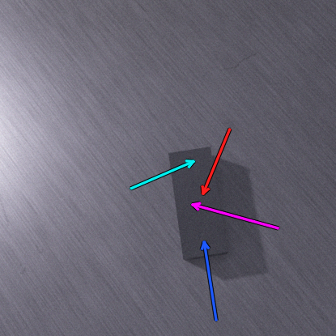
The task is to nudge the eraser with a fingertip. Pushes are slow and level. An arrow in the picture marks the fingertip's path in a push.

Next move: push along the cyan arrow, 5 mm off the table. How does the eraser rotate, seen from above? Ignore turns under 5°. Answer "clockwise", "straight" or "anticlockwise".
clockwise
